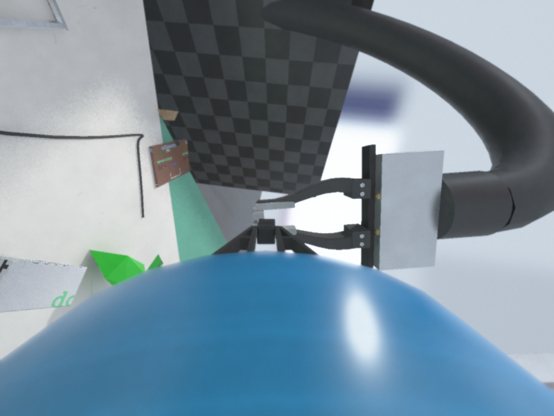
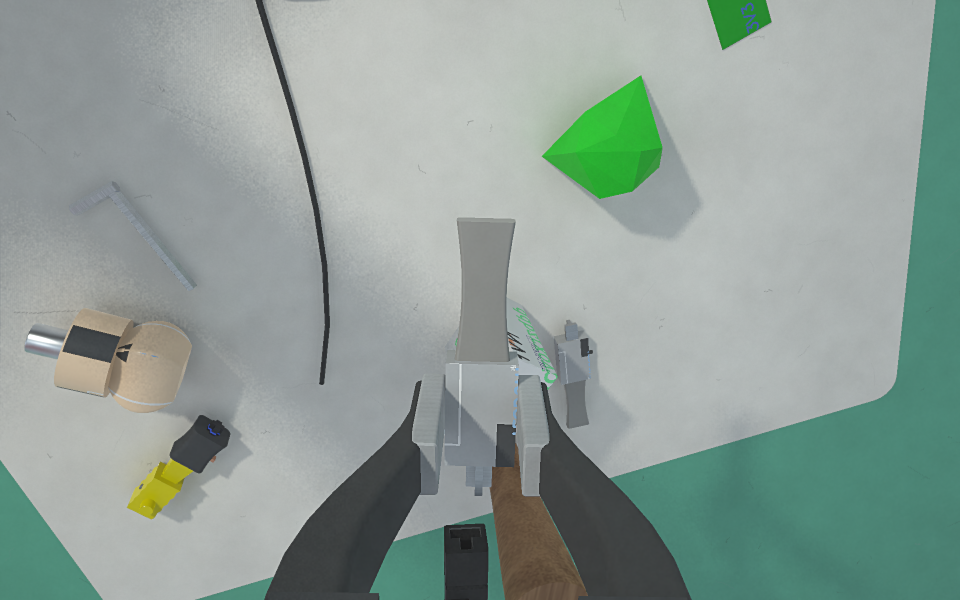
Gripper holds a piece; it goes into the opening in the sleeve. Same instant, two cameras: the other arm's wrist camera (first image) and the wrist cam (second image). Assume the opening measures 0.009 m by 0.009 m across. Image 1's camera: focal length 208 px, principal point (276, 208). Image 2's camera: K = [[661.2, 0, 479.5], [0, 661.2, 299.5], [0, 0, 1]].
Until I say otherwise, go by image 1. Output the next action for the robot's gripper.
Tilt the piece's back end 2° right, pivoting on its tip. Roll it 5° counterclockwise, as seen from its back end. Shift the piece 6.6 mm right and 5.4 mm toward the camera. Then push it straight in.
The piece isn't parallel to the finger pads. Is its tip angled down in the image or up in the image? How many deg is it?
Up, 1°
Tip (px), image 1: (258, 227)
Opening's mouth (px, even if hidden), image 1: (267, 226)
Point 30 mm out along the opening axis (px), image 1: (267, 217)
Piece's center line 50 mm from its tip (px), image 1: (259, 215)
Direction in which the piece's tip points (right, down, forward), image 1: [0.06, 0.18, -0.98]
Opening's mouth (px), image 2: (465, 538)
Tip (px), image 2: (478, 488)
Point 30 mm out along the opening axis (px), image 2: (466, 451)
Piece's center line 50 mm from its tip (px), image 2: (482, 334)
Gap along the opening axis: 11.9 mm
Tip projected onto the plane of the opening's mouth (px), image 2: (478, 521)
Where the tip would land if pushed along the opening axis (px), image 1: (257, 231)
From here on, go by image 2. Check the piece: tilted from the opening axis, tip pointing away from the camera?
No
